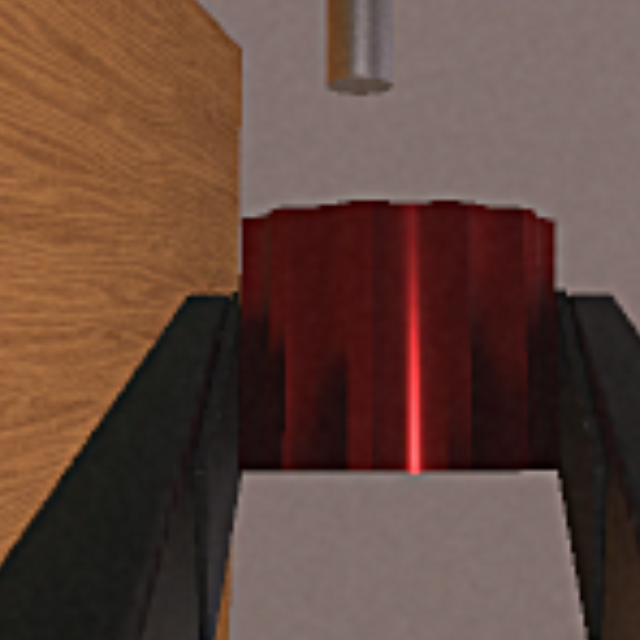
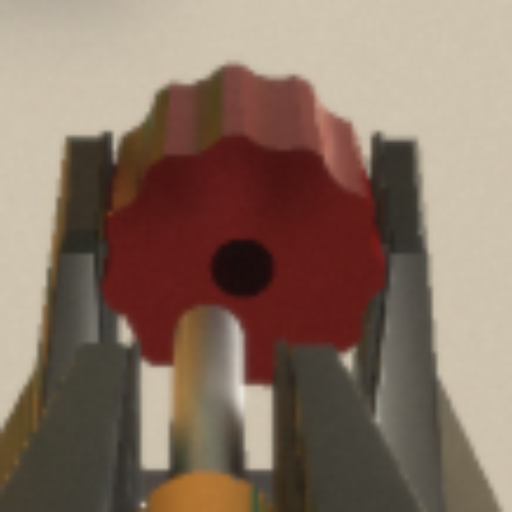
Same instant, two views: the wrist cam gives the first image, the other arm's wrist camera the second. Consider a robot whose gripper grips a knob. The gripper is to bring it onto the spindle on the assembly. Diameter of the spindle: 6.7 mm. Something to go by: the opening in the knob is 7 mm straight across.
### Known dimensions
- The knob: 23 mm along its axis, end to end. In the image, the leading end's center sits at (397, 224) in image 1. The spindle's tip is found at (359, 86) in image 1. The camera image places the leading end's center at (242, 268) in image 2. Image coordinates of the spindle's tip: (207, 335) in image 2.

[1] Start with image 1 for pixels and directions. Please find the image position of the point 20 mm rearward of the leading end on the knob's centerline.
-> (398, 435)

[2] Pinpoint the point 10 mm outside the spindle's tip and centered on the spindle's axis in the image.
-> (359, 186)

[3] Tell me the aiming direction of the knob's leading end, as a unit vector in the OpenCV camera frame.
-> [-0.01, -0.97, 0.24]

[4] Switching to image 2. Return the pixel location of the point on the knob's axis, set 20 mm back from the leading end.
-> (240, 196)

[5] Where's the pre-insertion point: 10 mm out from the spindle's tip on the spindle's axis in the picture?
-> (207, 296)

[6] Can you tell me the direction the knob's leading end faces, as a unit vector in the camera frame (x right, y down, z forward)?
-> [0.00, 0.34, -0.94]

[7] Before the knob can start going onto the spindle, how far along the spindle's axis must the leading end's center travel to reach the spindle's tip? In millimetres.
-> 13.4 mm

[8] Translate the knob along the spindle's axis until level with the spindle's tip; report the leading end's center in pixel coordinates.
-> (244, 319)

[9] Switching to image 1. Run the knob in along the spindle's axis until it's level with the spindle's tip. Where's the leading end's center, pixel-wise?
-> (396, 90)

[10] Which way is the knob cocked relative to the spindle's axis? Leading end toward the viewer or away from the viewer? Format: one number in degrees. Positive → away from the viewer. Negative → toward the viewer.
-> -2

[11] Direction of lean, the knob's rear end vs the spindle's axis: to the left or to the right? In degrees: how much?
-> 0°

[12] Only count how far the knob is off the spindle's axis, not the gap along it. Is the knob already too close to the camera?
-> No

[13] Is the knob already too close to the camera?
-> No

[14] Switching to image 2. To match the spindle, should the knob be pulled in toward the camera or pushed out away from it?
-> Pushed out

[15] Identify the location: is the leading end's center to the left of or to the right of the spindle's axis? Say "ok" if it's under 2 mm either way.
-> right
